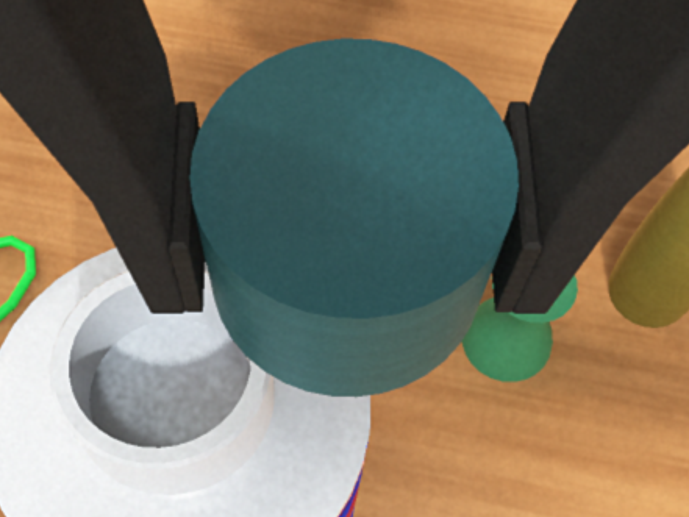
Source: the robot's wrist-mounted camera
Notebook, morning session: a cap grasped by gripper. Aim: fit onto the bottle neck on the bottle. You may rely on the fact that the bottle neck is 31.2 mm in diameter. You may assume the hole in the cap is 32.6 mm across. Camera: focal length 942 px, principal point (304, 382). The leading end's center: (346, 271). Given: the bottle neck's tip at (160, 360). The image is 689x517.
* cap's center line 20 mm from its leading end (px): (352, 186)
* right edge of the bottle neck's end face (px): (265, 347)
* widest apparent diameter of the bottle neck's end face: 215 px
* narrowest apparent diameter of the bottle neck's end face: 194 px
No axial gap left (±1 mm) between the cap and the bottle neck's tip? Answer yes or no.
no
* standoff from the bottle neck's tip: 13 mm
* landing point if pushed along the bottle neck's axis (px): (342, 313)
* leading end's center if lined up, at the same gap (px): (145, 322)
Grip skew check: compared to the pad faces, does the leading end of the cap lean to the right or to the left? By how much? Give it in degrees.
0 deg
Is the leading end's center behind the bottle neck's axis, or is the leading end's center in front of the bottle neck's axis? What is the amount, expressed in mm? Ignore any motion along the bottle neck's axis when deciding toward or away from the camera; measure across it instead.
behind, 4 mm
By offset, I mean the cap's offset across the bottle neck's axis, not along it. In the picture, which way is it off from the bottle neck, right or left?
right
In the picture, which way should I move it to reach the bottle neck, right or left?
left
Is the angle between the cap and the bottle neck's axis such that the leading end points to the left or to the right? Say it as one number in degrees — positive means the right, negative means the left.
0
